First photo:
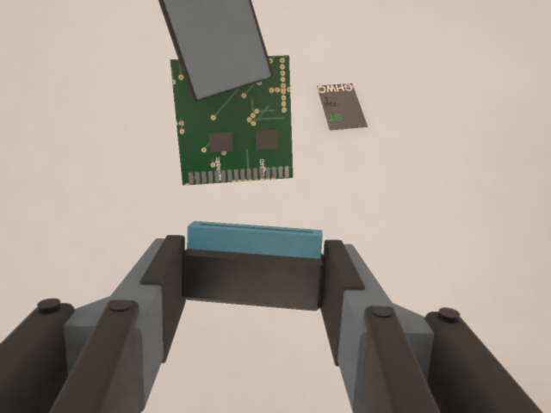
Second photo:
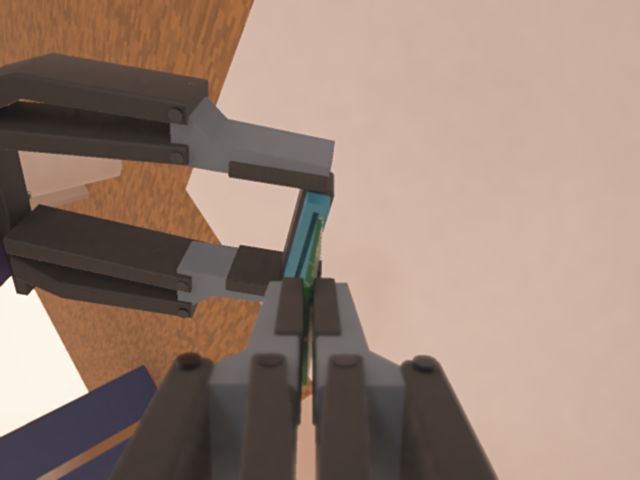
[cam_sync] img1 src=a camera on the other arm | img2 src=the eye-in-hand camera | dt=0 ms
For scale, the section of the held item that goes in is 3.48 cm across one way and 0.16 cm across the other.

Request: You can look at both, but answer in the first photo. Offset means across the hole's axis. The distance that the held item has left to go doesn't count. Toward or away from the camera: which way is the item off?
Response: Away from the camera
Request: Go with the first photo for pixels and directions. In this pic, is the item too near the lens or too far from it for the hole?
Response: Too far
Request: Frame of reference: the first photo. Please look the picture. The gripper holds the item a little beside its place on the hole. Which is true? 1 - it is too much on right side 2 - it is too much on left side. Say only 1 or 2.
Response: 2
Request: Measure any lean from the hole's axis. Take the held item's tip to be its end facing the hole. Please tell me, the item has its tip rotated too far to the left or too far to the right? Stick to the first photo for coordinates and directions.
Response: Too far to the right.
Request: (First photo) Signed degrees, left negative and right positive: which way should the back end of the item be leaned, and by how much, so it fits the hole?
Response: +6°
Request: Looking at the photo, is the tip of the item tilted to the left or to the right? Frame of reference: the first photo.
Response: To the right.
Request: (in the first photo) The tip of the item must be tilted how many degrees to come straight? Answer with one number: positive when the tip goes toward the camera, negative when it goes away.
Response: +5°
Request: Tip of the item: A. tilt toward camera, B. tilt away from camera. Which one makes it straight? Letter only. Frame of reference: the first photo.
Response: A
